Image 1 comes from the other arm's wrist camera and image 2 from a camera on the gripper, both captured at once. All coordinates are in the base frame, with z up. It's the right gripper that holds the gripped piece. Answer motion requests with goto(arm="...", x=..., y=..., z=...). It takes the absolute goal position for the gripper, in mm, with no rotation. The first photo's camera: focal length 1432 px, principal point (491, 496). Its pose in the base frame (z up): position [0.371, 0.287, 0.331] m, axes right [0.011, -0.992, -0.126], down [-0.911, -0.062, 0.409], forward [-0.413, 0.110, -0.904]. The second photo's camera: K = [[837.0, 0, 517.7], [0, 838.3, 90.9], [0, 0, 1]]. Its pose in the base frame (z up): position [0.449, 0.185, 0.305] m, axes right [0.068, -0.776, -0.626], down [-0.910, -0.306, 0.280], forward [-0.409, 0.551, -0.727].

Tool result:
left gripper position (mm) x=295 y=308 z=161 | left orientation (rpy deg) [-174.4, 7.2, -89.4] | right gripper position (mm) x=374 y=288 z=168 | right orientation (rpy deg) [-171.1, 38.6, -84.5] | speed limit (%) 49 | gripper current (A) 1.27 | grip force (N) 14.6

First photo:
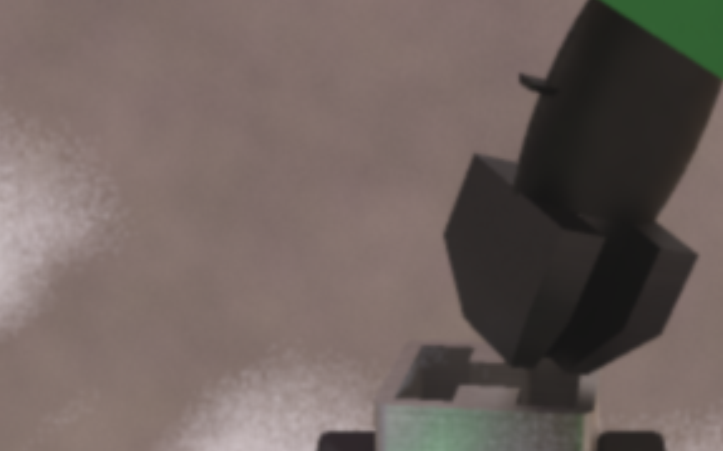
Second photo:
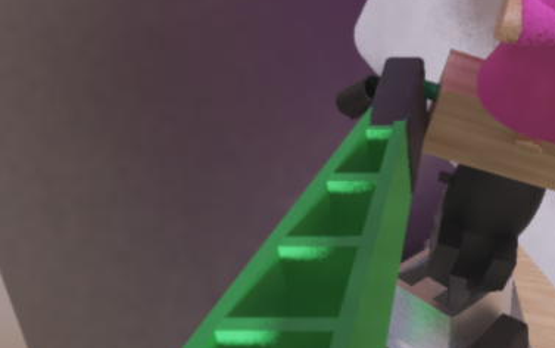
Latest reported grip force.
14.6 N

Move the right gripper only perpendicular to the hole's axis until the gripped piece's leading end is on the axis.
goto(arm="right", x=374, y=292, z=167)

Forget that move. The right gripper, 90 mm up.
goto(arm="right", x=374, y=288, z=258)
